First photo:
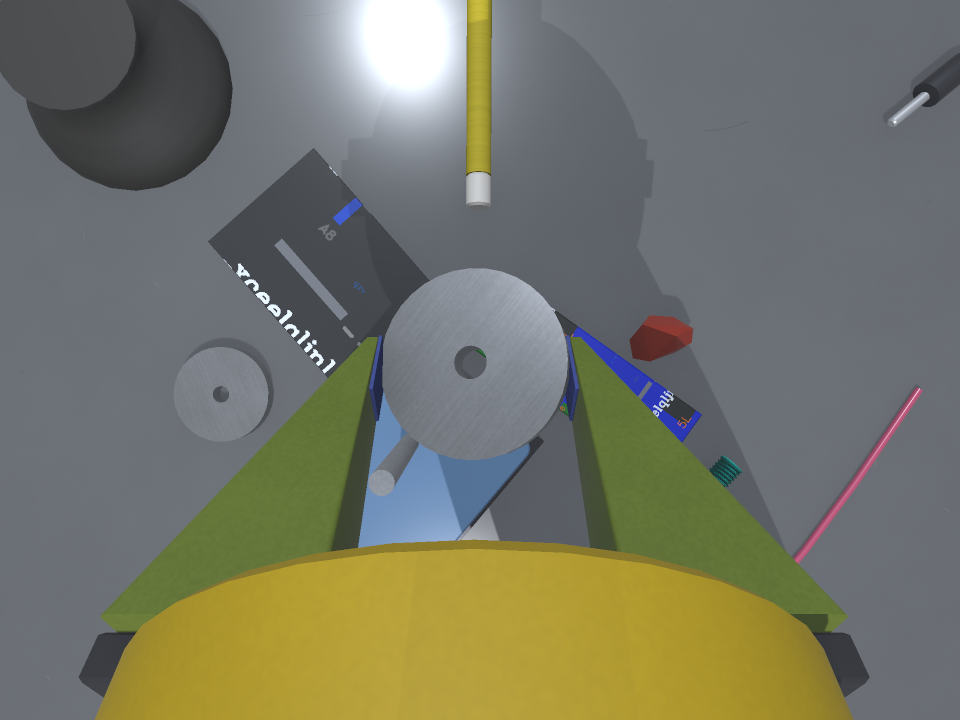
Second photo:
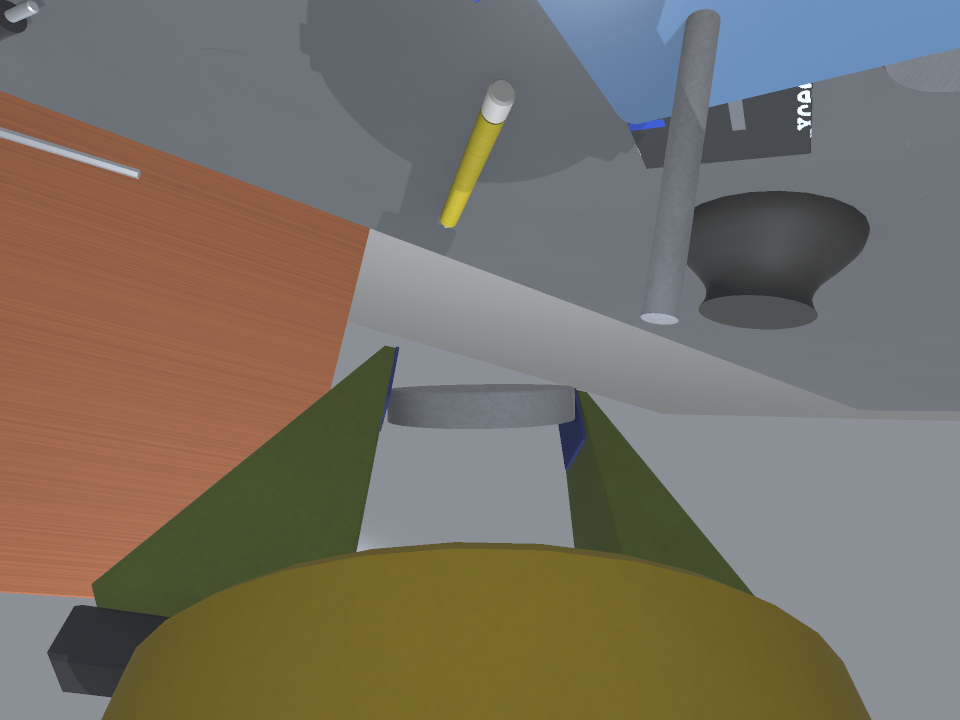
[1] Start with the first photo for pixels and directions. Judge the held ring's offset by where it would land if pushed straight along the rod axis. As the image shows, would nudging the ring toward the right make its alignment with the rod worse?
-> Yes
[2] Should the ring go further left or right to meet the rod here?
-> left
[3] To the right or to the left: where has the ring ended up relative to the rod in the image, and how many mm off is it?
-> To the right, 23 mm
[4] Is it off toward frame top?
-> Yes
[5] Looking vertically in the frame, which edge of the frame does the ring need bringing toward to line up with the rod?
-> The bottom edge
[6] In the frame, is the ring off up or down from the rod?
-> up
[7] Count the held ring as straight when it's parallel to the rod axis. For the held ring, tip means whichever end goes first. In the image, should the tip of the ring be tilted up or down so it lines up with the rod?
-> up
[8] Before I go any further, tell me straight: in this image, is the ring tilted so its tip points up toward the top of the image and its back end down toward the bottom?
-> No
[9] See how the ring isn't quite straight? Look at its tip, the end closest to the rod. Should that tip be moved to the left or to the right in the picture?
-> Left
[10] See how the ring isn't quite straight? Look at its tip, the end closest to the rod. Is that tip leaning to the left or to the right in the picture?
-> Right
